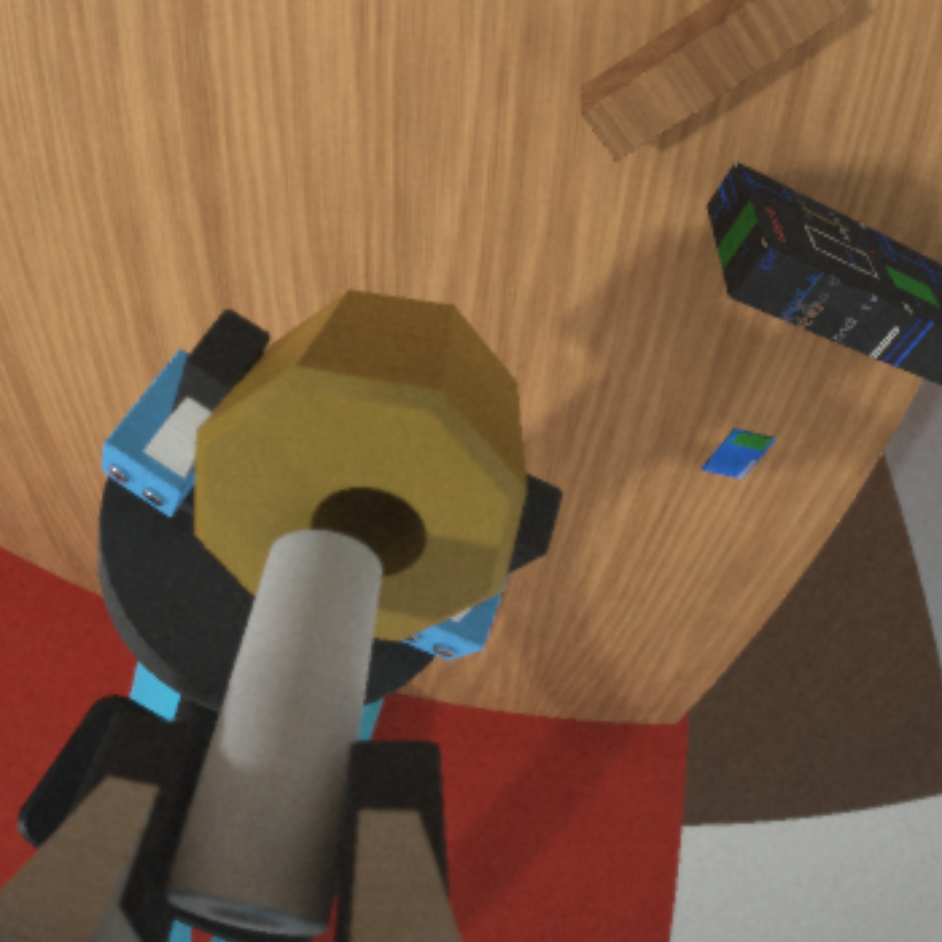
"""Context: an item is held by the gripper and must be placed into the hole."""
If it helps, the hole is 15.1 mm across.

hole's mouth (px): [367, 534]
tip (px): [325, 565]
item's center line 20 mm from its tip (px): [297, 689]
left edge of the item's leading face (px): [270, 551]
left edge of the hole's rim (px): [311, 516]
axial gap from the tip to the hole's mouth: 1.7 mm
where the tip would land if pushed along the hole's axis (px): [328, 558]
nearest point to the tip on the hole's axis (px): [365, 541]
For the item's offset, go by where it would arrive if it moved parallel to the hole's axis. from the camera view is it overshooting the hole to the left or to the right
to the left
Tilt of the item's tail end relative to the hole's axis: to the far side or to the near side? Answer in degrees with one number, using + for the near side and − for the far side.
-11.4
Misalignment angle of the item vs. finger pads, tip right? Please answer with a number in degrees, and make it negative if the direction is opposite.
4.3
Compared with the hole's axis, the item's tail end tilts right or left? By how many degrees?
5.2 degrees right
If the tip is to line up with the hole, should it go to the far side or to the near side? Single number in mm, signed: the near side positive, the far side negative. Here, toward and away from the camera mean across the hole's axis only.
6.1
